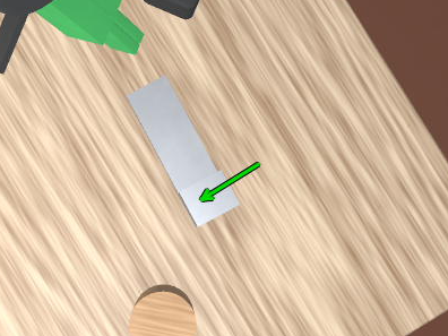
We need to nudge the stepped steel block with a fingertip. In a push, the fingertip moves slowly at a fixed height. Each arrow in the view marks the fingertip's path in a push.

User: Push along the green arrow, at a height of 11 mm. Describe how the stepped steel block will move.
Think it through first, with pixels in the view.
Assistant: The push goes from (257, 164) to (202, 199).
In the view, it goes mostly left.
The center of mass is at (189, 167).
The push's line passes below the center of mass.
Pushing left, below the center of mass, turns it clockwise.
Answer: It slides, and turns clockwise by about 40° (seen from above).
